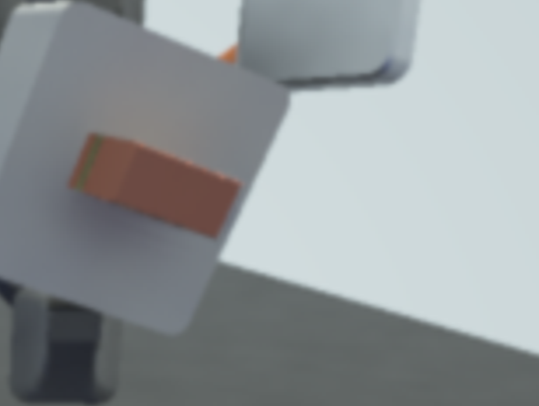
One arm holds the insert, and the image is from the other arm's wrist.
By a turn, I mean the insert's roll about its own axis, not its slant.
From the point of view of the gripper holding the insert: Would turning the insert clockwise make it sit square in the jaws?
Yes
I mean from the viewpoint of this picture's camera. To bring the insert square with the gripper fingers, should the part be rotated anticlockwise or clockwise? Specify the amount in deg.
Anticlockwise, 19°
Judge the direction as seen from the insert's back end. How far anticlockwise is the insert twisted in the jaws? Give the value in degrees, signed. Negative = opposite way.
19
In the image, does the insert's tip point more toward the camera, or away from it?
Toward
